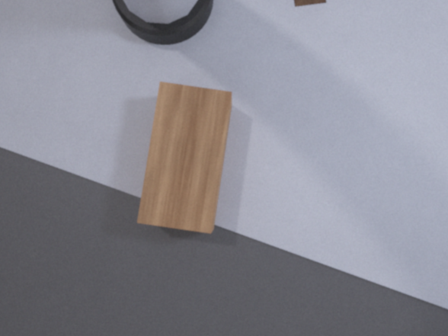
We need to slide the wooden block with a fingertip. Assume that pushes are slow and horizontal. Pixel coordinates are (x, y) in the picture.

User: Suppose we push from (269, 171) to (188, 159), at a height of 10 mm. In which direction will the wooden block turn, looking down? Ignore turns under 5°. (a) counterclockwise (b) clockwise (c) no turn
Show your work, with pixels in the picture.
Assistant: In the picture, it goes mostly left.
The center of mass is at (188, 159).
The push's line passes through the center of mass.
Pushing left, through the center of mass, slides it with almost no turn.
Answer: c
